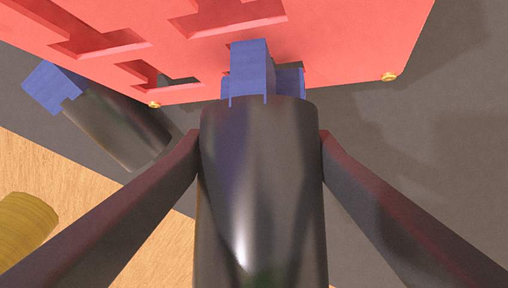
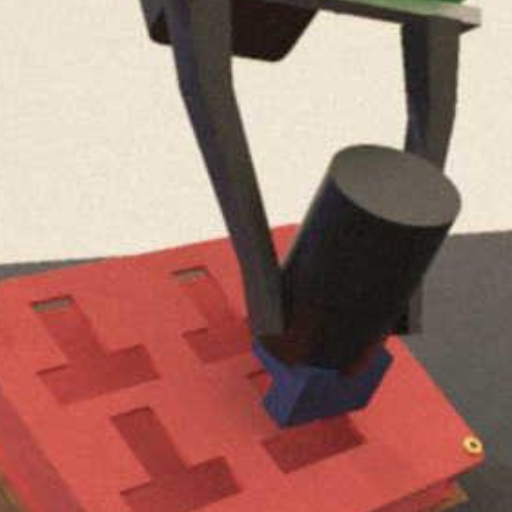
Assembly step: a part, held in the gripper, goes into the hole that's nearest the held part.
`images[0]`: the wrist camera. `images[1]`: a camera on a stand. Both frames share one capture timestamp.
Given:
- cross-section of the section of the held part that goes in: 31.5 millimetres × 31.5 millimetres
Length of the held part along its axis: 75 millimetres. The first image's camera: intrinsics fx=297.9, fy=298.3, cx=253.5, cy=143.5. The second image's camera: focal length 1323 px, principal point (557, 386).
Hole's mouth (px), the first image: (257, 61)
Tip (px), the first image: (257, 64)
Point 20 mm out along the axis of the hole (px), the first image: (257, 112)
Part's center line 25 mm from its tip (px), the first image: (258, 131)
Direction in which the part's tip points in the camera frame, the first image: [0.00, -0.96, 0.27]
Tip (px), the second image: (293, 382)
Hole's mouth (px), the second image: (294, 413)
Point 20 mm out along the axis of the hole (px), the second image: (324, 371)
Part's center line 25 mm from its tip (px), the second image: (325, 321)
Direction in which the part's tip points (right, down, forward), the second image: [-0.47, 0.69, 0.55]
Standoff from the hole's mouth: 5 mm
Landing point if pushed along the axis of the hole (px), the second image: (286, 392)
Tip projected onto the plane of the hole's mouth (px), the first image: (257, 52)
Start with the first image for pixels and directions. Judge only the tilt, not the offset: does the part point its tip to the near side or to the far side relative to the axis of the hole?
Far side
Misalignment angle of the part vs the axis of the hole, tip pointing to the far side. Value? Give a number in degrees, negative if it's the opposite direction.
6
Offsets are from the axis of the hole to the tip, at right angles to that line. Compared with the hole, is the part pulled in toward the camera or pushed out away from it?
Pulled in
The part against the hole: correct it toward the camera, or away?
away
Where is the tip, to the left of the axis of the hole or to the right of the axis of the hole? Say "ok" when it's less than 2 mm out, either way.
ok
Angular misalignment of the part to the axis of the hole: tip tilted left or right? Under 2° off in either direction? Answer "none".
none
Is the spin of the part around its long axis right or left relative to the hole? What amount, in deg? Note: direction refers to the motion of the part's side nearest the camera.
5° right
